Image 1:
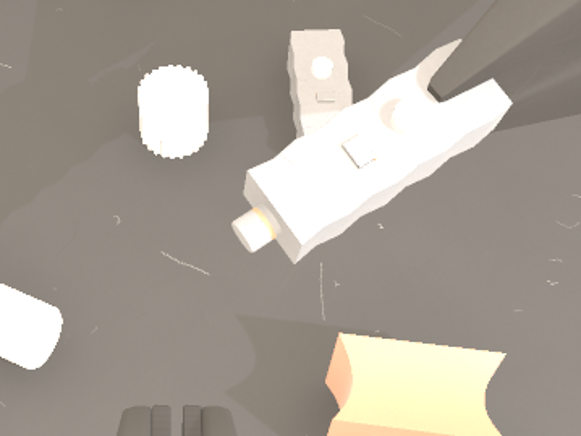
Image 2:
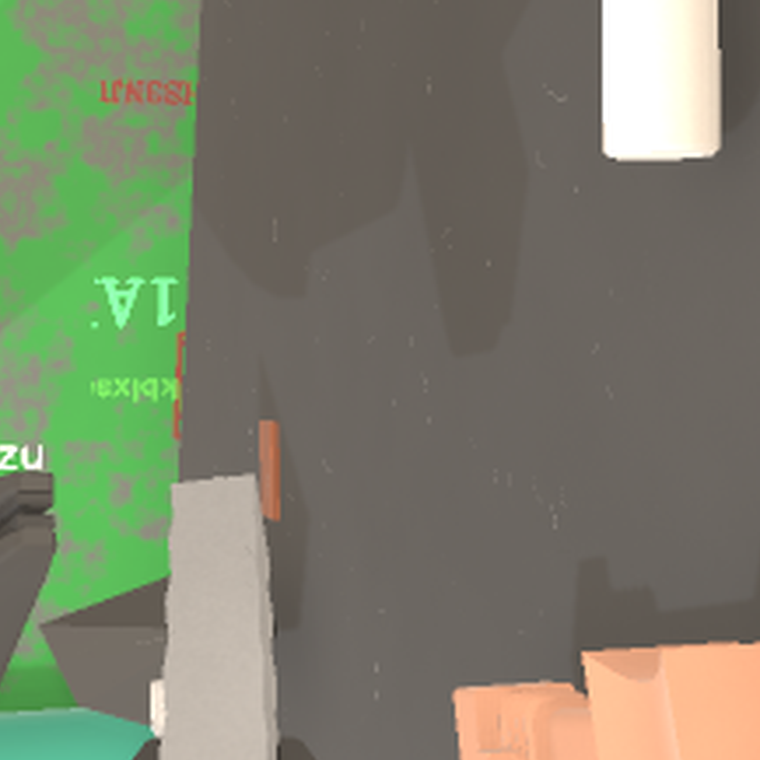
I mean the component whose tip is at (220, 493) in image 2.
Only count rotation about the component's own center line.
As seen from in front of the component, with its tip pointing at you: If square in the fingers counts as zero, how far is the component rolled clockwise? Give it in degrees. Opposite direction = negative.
8
